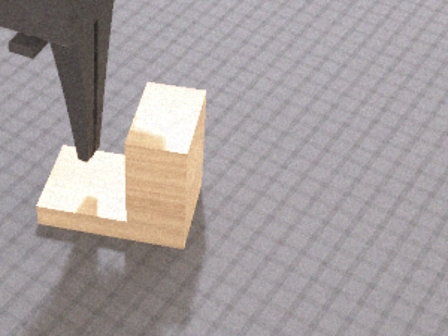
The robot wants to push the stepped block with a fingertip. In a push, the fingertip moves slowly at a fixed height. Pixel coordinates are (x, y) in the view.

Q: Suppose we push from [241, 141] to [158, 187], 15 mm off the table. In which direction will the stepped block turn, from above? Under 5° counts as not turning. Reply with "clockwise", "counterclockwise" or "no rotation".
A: clockwise
